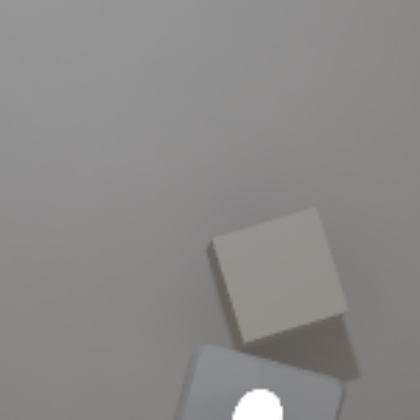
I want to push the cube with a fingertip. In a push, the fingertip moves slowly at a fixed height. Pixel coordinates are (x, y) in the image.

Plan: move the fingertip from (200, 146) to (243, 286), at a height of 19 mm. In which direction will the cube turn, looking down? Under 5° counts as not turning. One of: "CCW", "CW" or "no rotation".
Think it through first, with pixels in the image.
In the image, it goes mostly down.
The center of mass is at (275, 280).
The push's line passes left of the center of mass.
Pushing down, left of the center of mass, turns it counterclockwise.
Answer: CCW
